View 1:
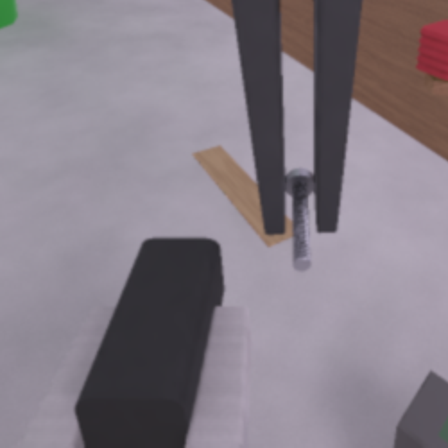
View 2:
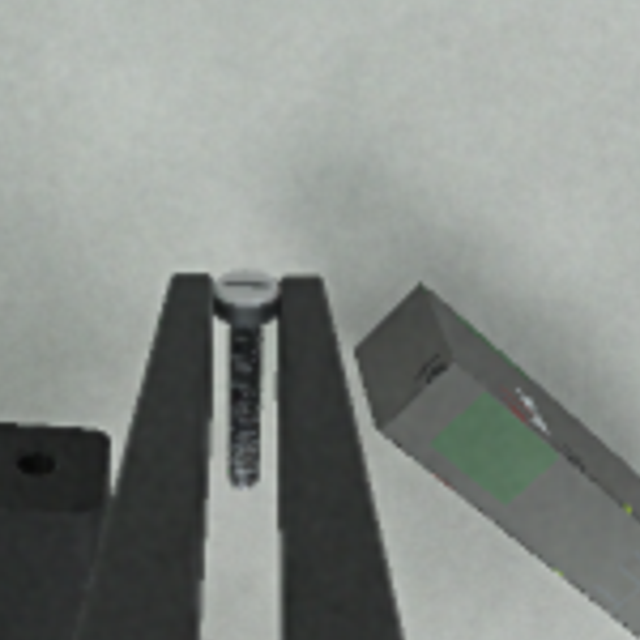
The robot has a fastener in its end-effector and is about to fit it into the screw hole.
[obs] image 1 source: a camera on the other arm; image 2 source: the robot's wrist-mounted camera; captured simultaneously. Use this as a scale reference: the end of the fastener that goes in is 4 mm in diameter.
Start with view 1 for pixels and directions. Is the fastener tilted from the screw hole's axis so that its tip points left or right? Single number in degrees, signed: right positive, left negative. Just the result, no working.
+3

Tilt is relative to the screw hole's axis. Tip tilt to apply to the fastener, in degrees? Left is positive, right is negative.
+3°

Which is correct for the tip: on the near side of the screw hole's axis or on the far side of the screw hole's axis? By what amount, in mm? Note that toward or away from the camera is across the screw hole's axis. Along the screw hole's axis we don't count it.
near side, 6.4 mm

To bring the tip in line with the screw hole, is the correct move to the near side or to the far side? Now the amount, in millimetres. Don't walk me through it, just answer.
far side, 6.4 mm
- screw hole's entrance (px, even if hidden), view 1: x=182, y=272
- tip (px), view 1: x=301, y=265
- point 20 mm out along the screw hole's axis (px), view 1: x=202, y=205
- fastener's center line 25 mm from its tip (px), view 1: x=299, y=184
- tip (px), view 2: x=243, y=480
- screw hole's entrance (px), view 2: x=35, y=460
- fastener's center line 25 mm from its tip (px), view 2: x=246, y=301
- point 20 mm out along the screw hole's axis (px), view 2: x=31, y=319
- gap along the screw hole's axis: 0.2 mm
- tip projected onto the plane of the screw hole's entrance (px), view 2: x=243, y=482
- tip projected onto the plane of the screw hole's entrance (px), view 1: x=301, y=266
